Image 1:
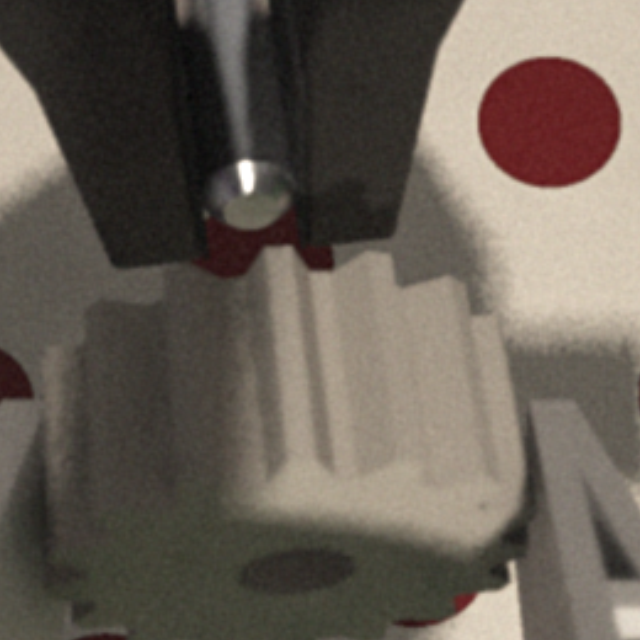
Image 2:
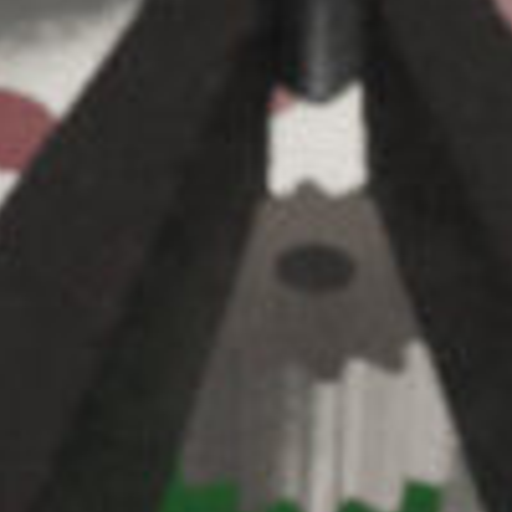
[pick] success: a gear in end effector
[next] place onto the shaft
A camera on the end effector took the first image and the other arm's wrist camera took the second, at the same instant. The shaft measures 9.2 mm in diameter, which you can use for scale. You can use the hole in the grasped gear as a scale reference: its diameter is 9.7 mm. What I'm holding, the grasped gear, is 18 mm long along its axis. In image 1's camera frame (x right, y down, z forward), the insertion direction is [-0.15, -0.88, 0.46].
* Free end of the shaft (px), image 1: (252, 211)
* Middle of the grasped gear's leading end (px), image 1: (276, 383)
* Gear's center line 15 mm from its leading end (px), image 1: (293, 542)
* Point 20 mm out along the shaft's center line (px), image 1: (277, 390)
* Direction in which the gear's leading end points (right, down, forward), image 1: [-0.12, -0.90, 0.42]
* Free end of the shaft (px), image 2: (316, 96)
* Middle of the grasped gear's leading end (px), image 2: (315, 267)
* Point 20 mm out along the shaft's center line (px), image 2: (316, 255)
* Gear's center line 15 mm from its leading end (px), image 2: (311, 376)
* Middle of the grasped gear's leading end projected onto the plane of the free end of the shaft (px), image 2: (315, 104)
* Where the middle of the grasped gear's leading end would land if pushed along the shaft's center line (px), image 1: (249, 198)

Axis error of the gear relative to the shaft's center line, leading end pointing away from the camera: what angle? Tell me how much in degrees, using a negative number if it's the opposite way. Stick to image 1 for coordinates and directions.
-2

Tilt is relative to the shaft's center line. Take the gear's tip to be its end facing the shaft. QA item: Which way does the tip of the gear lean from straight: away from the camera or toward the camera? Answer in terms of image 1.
The tip leans 2° toward the camera.

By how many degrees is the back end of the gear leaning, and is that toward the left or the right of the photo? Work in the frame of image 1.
2°, toward the left.

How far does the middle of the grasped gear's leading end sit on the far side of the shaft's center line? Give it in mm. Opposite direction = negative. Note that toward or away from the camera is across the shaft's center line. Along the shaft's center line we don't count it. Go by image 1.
-1.9

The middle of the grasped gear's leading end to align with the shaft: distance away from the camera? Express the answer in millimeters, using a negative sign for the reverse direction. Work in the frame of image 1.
+1.9

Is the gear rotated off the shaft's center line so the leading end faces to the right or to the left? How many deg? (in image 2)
Right, 2°

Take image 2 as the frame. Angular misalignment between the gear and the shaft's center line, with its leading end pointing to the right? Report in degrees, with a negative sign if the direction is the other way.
+2

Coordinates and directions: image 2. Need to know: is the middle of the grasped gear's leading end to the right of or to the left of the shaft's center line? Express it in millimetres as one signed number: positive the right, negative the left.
-0.1
